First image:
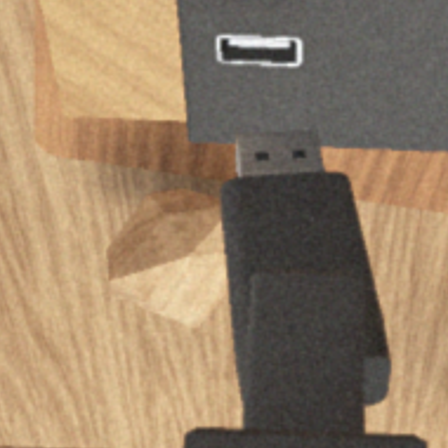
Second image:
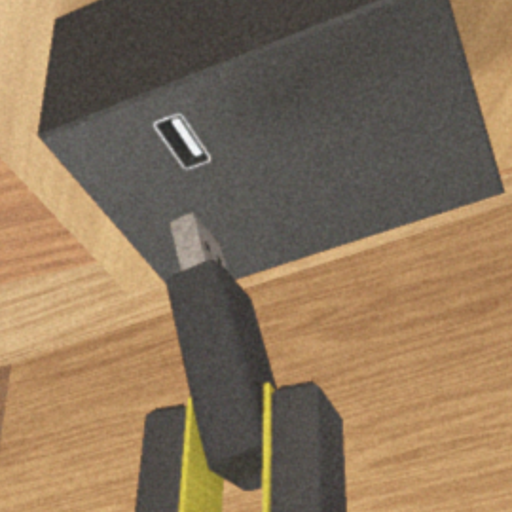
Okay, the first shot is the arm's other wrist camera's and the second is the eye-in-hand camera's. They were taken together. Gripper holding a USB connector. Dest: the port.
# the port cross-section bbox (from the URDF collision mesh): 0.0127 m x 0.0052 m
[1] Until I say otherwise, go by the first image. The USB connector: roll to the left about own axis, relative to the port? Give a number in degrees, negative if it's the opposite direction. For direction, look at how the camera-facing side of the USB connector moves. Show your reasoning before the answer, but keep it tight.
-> Across its tip, its midline runs from (235, 143) to (315, 139)
Matched to the port, that would run from (235, 144) to (315, 138)
So it's rolled about 1° to the right
=> -1
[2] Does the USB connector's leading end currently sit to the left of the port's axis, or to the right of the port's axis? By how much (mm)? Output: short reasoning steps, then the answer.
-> Tip at (275, 141), port at (259, 50)
Gap along the axis ≈ 19.9 mm
Pushed straight in, it lands at (282, 50)
Its miss has a component of 23.3 px to the right
Scale that way ≈ 6.21 px/mm
Offset = 23.3 / 6.21 = 3.8 mm
=> 3.8 mm right
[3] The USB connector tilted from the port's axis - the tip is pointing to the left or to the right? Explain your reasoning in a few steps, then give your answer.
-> Tip at (275, 141)
20 mm back along its center line: (292, 238)
If it were straight, that would be at (267, 251)
The difference has a component of 22.9 px to the right
At about 7.46 px/mm, that's 22.9 / 7.46 = 3.1 mm
Its back end leans asin(3.1 / 20) = 9° that way, so its tip points to the left
=> left
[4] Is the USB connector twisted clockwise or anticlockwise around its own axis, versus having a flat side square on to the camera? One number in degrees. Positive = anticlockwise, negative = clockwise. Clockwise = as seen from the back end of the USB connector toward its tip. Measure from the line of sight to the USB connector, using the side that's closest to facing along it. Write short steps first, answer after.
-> Across its tip, its midline runs from (235, 143) to (315, 139)
Square to the camera, that would run from (235, 148) to (315, 134)
So it's rolled about 8° clockwise
=> -8
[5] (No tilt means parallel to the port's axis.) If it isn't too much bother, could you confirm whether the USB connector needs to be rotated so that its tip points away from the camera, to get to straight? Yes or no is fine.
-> No
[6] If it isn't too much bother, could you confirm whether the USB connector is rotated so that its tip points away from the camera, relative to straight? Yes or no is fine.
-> Yes
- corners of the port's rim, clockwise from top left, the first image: (219, 36), (298, 40), (298, 64), (220, 60)
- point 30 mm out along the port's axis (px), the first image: (245, 194)
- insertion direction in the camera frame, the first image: [0.02, -0.72, 0.69]
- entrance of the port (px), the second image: (182, 142)
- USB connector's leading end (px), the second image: (195, 232)
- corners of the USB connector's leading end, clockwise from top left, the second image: (169, 221), (192, 211), (220, 243), (197, 253)
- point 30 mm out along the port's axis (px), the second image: (184, 266)
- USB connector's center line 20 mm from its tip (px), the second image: (220, 330)
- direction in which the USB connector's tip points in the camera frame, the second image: [-0.25, -0.80, 0.55]
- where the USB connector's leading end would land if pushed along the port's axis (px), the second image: (193, 154)
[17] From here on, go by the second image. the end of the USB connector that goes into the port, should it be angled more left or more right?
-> right
